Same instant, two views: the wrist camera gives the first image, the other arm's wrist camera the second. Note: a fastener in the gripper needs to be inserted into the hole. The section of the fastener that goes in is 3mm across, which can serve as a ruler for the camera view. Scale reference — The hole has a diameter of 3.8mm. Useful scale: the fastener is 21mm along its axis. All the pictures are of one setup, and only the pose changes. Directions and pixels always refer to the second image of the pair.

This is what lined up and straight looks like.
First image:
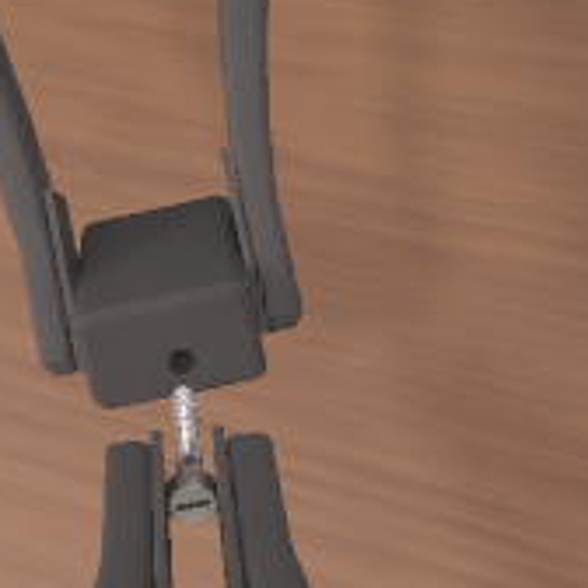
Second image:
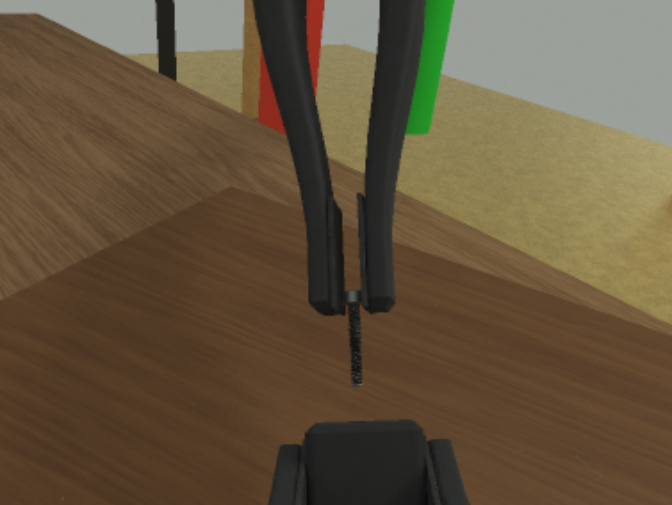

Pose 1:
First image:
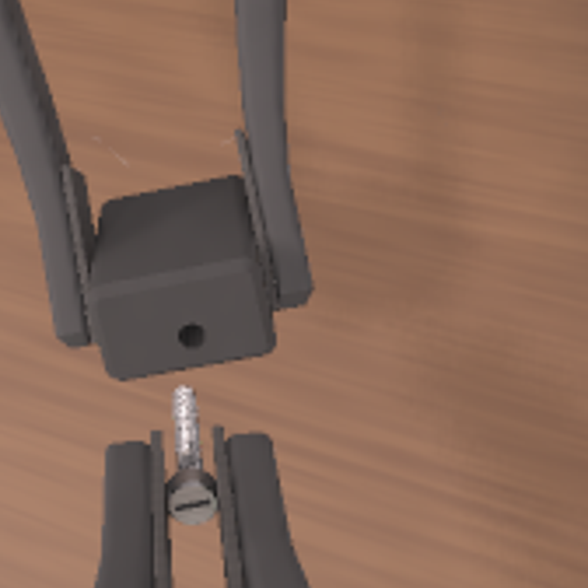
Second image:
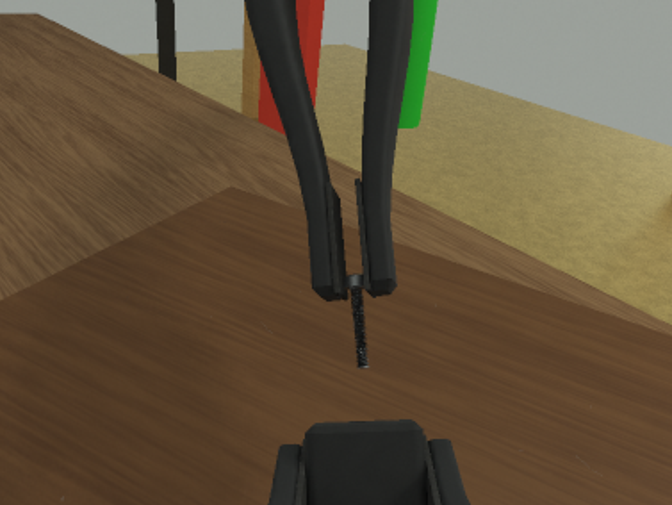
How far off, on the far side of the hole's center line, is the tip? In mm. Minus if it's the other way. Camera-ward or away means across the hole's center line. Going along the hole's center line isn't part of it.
+1
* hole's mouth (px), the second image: (358, 422)

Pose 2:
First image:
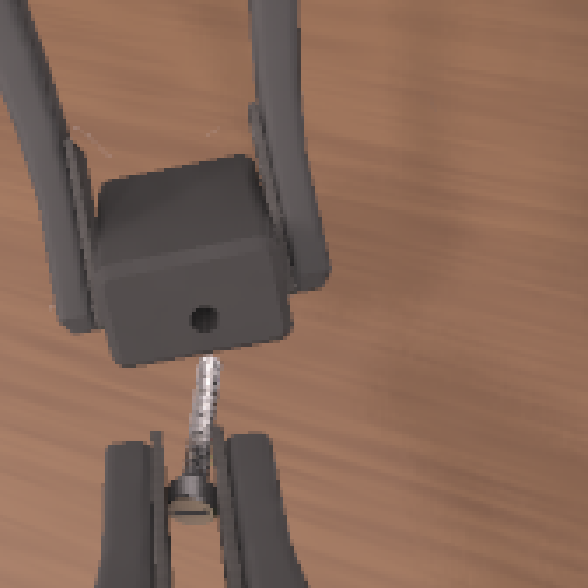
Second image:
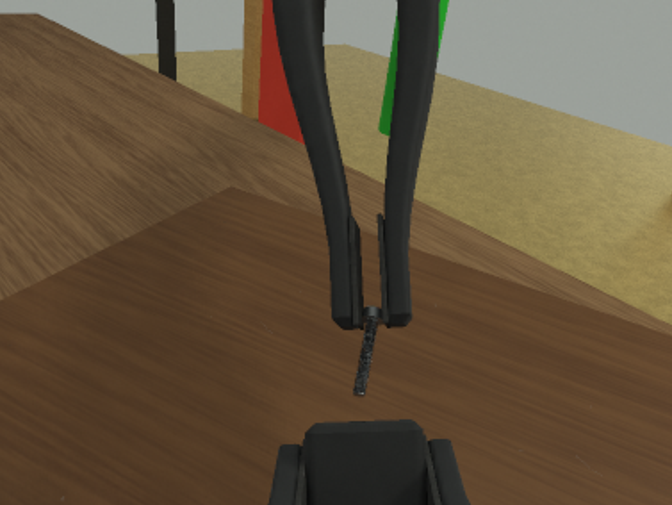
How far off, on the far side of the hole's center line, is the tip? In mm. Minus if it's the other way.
+3
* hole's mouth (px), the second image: (358, 422)

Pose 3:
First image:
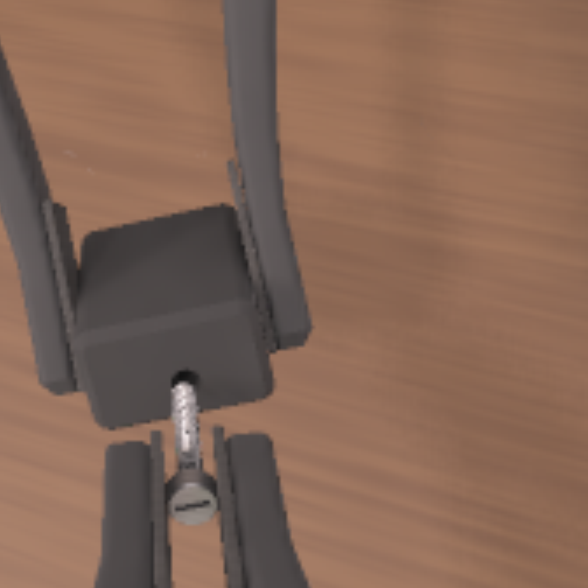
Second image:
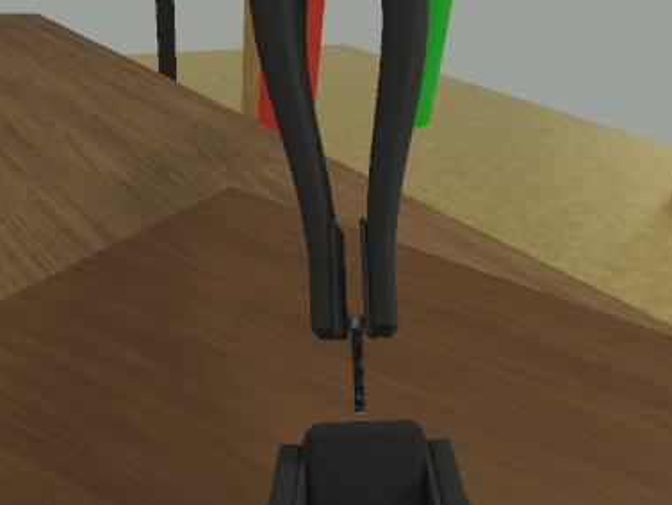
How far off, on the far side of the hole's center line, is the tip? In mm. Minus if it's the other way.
0
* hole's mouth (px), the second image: (358, 422)

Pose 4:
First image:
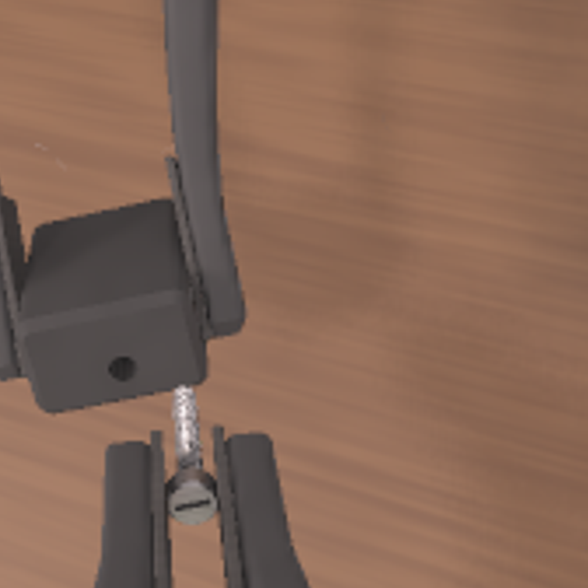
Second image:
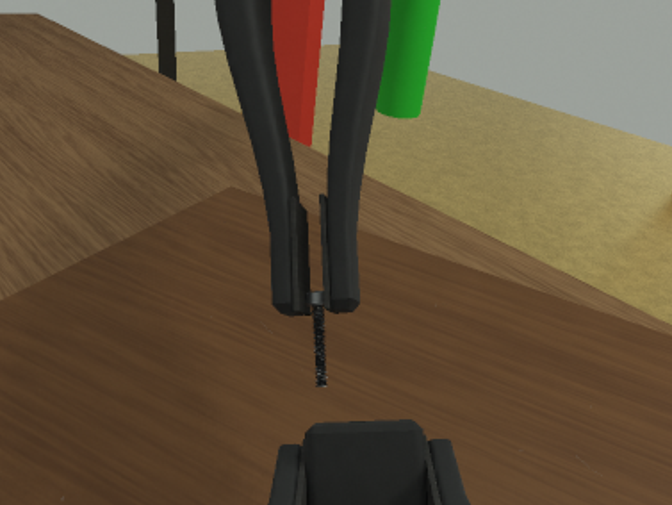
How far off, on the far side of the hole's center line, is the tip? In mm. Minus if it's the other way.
+1
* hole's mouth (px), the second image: (358, 422)

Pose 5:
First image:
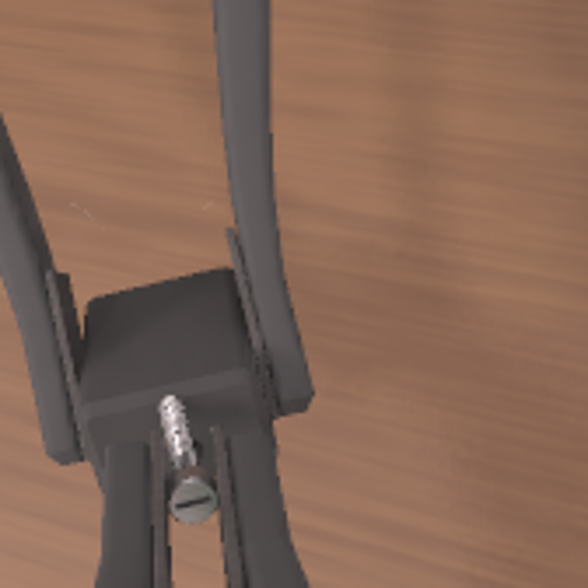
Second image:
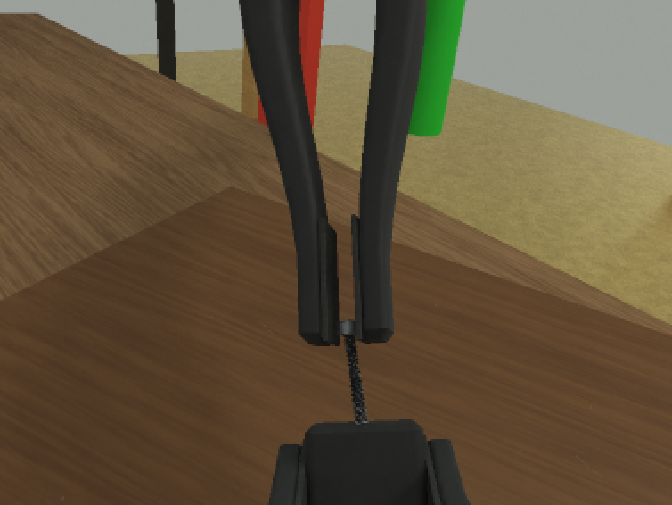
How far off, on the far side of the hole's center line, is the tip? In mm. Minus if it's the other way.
-8
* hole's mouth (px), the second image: (358, 422)
